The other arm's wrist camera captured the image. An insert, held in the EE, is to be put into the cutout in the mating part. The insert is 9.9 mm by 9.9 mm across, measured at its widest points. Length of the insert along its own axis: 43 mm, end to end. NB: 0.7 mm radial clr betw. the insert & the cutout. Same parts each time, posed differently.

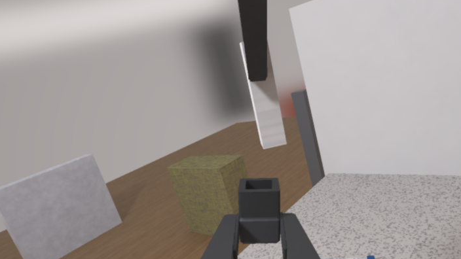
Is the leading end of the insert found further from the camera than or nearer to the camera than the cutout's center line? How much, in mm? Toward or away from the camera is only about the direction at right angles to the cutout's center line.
further, 7.8 mm
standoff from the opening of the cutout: 15.7 mm

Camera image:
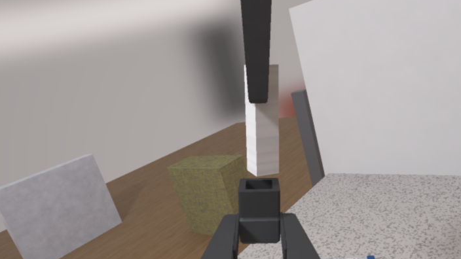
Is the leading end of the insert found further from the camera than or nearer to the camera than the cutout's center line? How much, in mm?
0.0 mm
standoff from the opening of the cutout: 5.7 mm

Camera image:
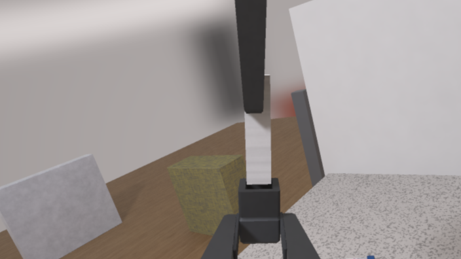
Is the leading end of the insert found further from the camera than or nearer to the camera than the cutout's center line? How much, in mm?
0.0 mm
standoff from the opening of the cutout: 1.9 mm

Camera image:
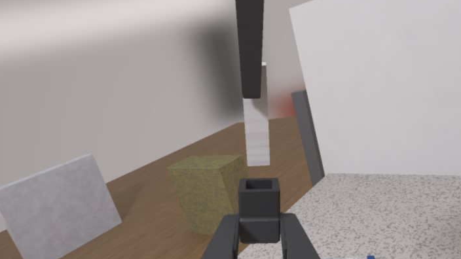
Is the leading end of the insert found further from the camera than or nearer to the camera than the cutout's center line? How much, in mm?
further, 13.5 mm
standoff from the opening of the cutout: 6.4 mm

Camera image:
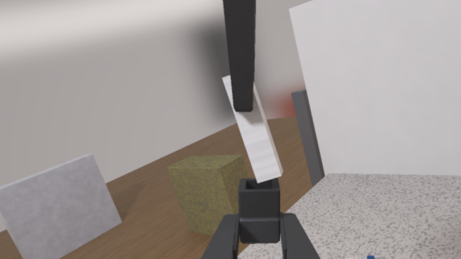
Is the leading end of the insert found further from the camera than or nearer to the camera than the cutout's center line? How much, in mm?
nearer, 3.7 mm
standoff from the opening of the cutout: 4.5 mm

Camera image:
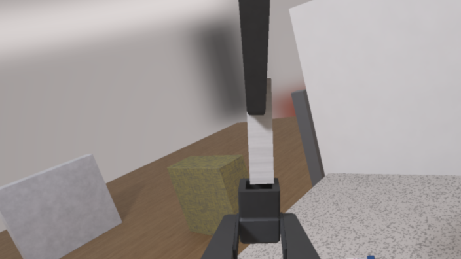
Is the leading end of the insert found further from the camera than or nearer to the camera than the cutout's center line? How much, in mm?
further, 3.7 mm
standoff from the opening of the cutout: 0.7 mm

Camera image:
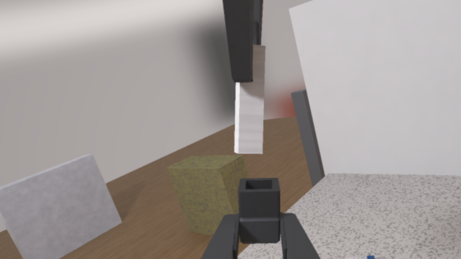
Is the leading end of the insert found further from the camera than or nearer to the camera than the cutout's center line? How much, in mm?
further, 1.9 mm
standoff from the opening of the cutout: 13.3 mm

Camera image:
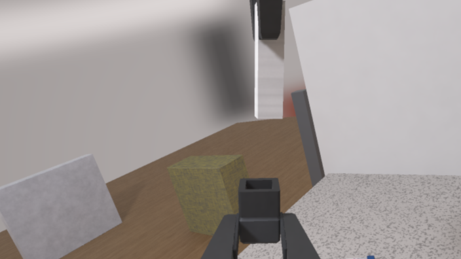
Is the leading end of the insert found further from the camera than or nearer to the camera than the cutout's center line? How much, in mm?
further, 2.3 mm
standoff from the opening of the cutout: 28.0 mm
